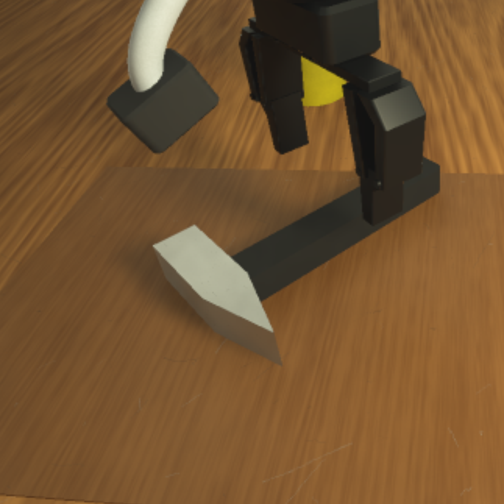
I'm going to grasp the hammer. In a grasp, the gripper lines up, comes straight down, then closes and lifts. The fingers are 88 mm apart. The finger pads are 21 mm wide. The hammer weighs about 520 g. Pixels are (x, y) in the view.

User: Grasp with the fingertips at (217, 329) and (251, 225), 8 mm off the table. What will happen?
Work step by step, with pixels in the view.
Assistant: Way in: a finger hits the hammer at (227, 310).
Answer: A finger hits the hammer on the way in.
